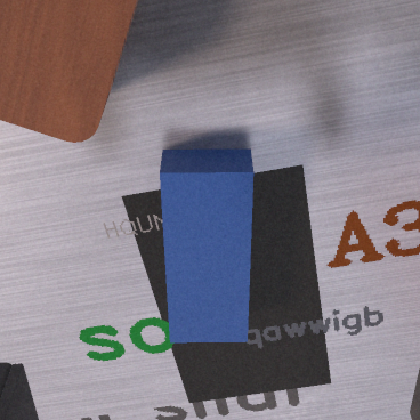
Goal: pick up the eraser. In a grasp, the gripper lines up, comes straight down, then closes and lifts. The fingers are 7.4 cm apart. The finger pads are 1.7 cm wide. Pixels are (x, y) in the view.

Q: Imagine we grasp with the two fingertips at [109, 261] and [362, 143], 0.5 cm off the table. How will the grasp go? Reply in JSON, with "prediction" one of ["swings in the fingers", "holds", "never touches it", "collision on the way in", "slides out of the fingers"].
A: {"prediction": "holds"}
